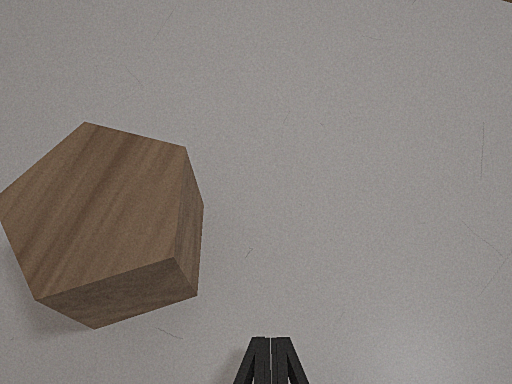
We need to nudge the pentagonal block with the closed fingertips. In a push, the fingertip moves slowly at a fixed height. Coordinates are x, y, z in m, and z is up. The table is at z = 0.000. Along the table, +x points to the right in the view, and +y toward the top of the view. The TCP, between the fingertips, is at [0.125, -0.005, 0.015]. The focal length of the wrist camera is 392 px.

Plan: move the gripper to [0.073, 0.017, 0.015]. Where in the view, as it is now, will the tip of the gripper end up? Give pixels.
[126, 282]

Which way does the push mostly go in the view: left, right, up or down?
left

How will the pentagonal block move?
It slides, and turns clockwise by about 20° (seen from above).
